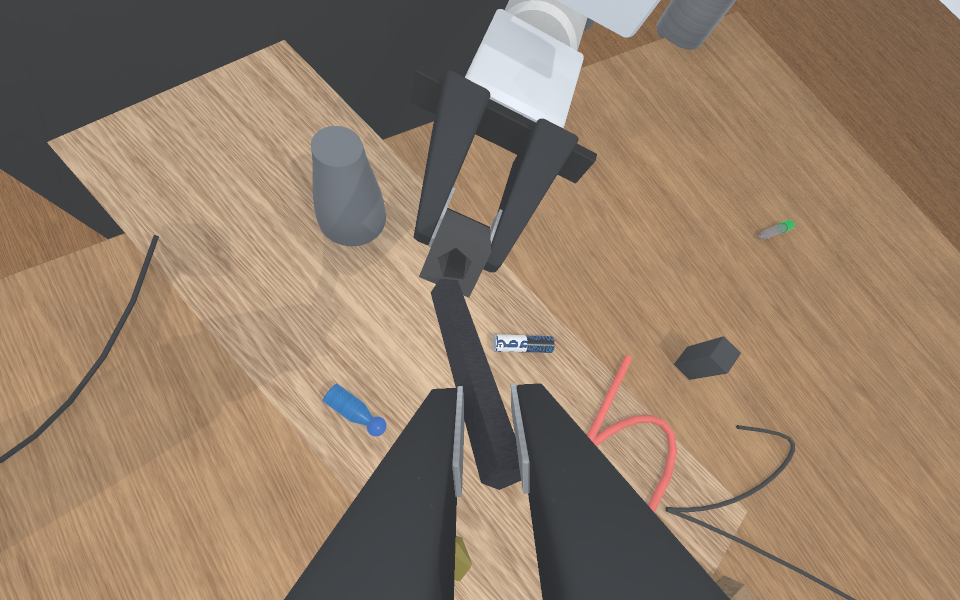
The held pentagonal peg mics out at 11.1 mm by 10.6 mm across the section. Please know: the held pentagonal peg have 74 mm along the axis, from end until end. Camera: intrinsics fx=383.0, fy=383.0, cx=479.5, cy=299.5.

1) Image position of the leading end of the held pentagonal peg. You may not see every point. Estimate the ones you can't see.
[445, 288]
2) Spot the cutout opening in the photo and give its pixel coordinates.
[454, 264]
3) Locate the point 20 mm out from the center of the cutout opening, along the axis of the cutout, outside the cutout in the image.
[450, 285]
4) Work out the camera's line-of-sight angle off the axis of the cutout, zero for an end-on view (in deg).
21°
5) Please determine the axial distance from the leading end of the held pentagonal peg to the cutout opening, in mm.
9 mm
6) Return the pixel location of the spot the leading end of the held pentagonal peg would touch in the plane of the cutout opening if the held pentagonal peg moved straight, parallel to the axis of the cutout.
[447, 279]
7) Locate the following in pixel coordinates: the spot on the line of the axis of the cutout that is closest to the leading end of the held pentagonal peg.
[452, 273]
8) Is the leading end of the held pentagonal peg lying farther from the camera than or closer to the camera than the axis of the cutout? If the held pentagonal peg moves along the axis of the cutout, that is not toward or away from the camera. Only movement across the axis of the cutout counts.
Farther
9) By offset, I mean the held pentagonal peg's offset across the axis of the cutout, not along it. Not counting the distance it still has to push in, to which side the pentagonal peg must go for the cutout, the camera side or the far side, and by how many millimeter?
To the camera side, 7 mm.
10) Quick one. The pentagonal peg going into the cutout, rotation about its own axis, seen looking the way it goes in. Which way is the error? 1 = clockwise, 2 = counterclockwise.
2
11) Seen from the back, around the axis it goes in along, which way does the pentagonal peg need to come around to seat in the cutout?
Clockwise
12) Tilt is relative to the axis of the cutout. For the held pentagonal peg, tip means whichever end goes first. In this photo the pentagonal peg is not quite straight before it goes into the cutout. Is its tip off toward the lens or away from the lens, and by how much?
Toward the lens, 10°
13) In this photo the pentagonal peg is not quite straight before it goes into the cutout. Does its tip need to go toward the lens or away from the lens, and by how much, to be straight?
Away from the lens, 10°
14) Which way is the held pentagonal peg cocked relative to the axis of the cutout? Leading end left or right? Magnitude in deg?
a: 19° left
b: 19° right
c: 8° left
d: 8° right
a
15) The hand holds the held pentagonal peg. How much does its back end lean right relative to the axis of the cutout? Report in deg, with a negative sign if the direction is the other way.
19
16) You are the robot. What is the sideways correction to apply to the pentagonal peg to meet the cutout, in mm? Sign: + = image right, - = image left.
+1 mm
